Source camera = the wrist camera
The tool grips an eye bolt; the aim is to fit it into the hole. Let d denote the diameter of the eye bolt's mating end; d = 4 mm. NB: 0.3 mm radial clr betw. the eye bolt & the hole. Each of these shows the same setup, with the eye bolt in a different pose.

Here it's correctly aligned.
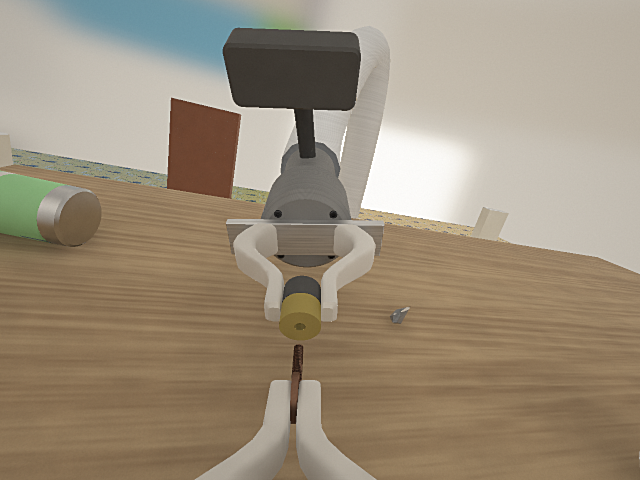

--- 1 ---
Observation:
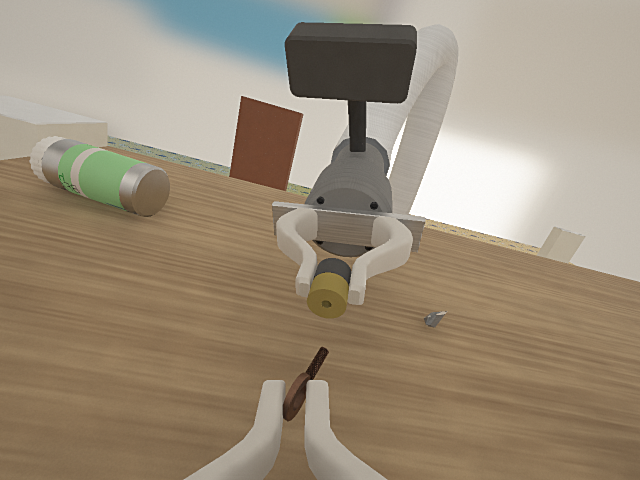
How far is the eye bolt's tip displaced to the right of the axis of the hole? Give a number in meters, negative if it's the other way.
0.004

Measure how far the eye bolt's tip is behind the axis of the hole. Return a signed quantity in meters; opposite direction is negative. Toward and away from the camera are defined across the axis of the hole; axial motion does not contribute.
0.002

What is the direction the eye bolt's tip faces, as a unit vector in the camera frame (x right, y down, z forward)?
[0.49, -0.54, 0.68]
